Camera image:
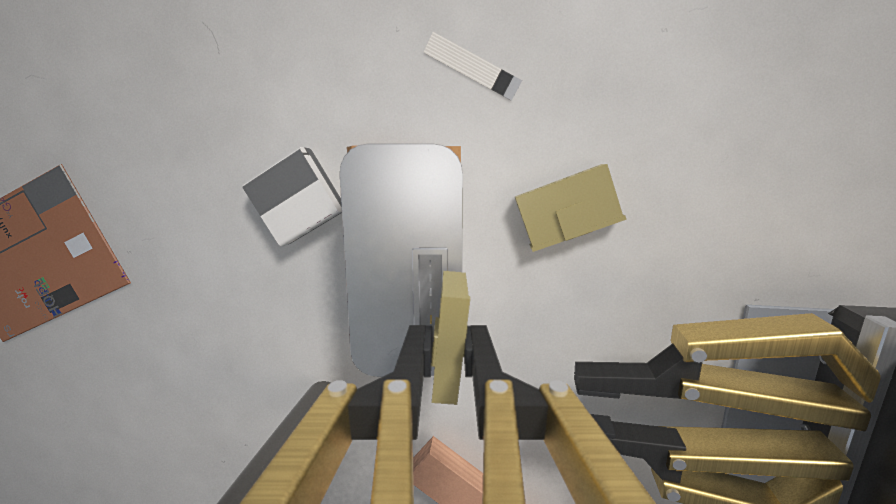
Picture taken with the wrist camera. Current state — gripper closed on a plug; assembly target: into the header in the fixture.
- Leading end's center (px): (449, 317)
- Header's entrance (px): (430, 303)
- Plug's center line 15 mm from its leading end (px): (449, 337)
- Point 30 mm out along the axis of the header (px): (429, 335)
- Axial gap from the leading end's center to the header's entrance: 2.4 mm
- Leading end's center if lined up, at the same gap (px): (430, 305)
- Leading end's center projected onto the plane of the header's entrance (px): (449, 315)
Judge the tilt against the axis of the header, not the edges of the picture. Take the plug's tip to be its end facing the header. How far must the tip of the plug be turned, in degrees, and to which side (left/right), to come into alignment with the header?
2 degrees, left
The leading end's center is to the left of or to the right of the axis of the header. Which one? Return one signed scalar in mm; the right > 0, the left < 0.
7.3
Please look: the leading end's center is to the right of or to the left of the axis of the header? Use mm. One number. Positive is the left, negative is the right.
-7.3
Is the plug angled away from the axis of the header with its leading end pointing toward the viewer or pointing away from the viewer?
Toward
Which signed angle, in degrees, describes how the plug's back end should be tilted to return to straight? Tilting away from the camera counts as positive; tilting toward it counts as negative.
-6°
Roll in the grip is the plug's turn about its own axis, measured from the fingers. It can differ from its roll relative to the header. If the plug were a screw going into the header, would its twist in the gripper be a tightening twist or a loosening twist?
It would be a tightening twist of 5 degrees.
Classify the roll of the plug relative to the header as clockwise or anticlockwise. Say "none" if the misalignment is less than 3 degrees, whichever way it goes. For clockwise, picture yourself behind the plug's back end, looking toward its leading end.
Clockwise
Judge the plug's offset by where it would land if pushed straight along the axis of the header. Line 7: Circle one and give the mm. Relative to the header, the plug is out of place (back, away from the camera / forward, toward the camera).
Back, away from the camera, 5.4 mm
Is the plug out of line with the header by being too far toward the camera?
No
